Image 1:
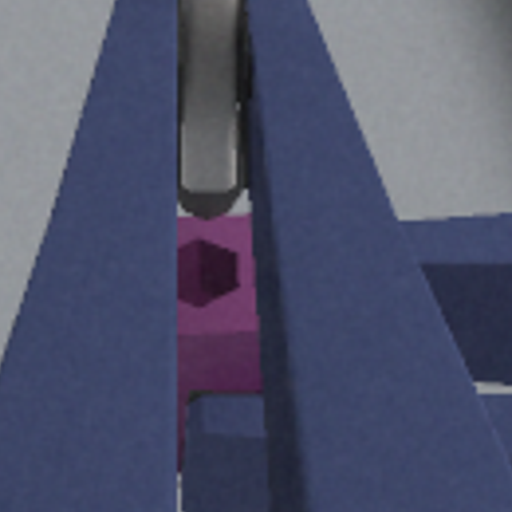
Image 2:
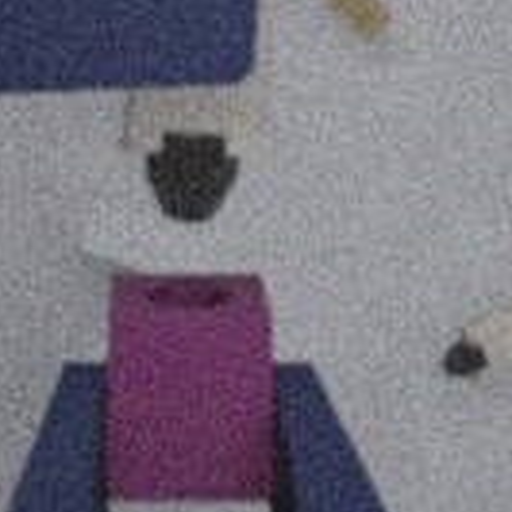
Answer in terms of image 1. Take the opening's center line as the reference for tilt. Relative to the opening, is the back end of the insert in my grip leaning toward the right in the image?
Yes
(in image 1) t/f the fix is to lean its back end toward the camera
true
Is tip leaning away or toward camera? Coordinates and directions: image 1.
toward
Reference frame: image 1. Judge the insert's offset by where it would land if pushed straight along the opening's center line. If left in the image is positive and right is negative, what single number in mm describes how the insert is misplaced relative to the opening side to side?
-1.8 mm
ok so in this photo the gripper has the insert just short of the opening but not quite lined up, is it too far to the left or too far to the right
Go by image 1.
too far to the right
